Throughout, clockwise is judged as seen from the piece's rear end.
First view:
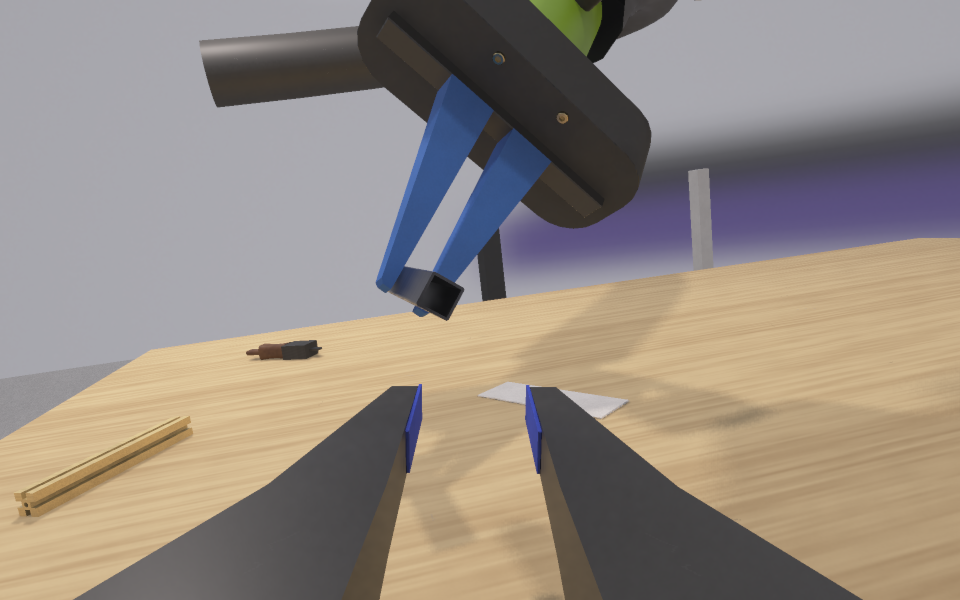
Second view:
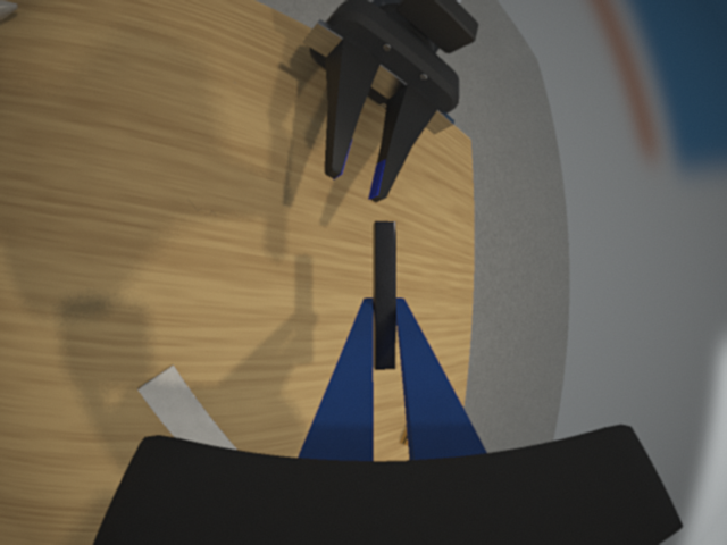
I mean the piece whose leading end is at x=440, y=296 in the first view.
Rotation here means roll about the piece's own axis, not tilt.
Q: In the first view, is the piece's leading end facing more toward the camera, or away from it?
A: Toward

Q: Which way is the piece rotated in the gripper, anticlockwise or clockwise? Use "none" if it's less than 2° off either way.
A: Clockwise
